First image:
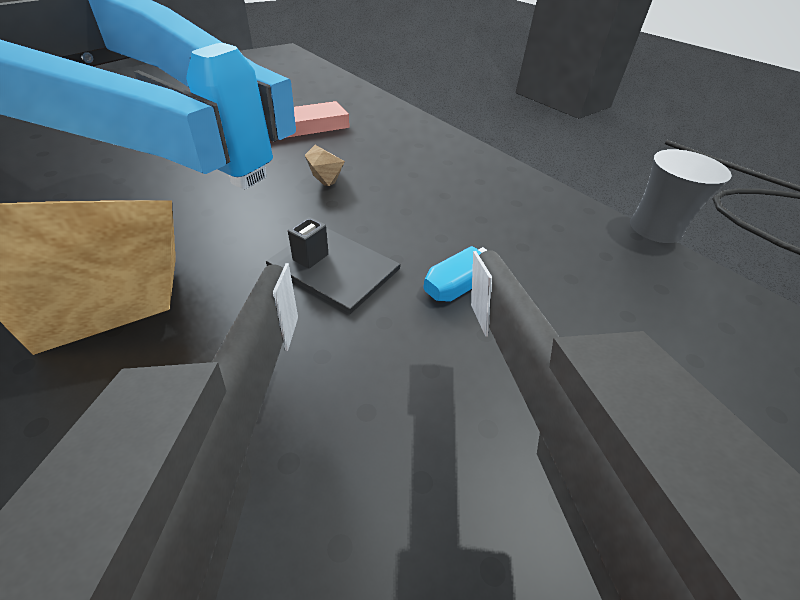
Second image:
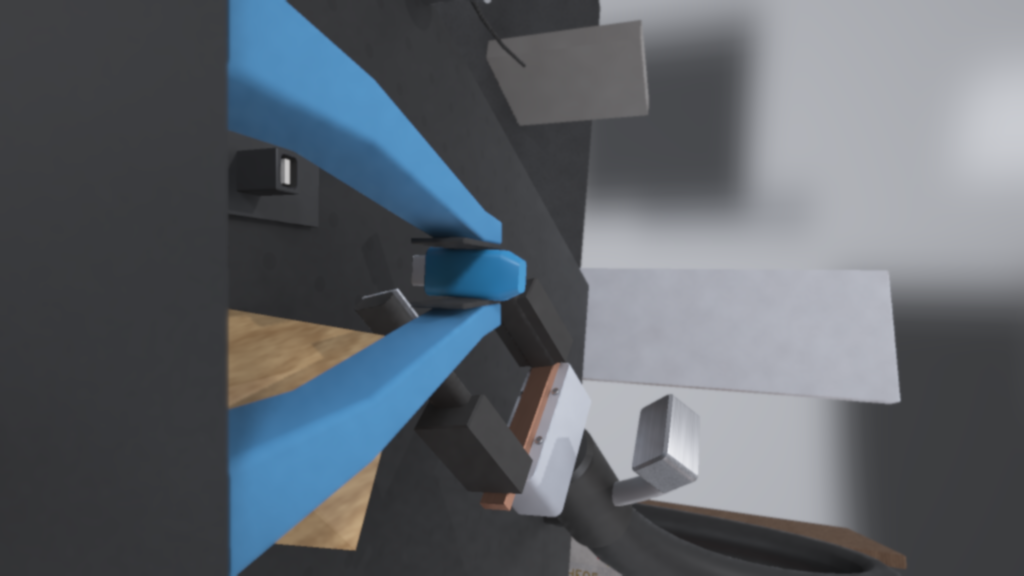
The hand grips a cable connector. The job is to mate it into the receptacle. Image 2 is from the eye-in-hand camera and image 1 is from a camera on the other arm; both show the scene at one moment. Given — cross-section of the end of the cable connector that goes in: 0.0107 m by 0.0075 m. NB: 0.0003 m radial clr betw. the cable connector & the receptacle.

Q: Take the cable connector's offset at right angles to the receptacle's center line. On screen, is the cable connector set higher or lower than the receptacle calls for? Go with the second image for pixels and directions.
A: lower
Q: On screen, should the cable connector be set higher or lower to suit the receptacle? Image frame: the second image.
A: higher
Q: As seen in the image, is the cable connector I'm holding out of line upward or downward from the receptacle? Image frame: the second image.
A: downward
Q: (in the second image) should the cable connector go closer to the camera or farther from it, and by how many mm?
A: closer to the camera, 9 mm
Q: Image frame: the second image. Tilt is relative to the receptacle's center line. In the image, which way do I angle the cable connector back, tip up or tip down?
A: Tip down
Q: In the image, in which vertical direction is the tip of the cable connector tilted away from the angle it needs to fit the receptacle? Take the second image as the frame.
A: Up
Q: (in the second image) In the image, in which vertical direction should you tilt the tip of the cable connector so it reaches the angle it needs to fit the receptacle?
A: Down
